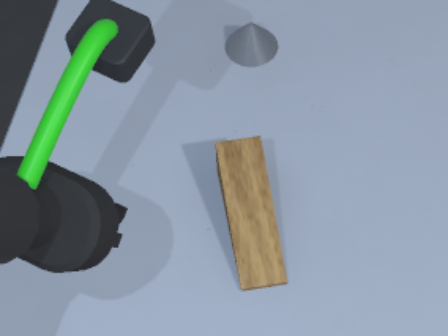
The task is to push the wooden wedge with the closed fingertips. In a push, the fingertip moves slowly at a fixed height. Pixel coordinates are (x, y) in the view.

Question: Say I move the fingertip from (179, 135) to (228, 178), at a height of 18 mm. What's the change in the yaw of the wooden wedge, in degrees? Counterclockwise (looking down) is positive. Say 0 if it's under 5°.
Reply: -10
